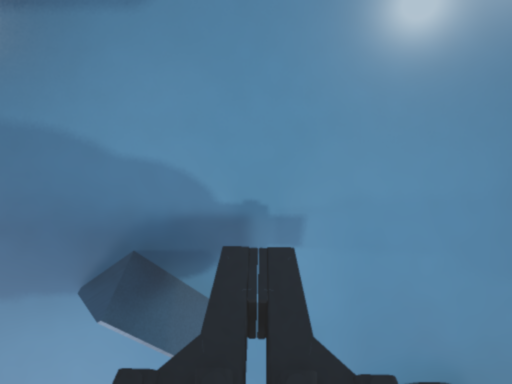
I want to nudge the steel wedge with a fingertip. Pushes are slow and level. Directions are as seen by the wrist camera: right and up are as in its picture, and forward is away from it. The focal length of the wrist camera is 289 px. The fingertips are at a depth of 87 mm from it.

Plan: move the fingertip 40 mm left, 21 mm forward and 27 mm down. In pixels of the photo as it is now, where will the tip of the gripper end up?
[149, 324]

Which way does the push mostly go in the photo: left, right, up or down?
left

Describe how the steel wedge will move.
It slides along with almost no turn.
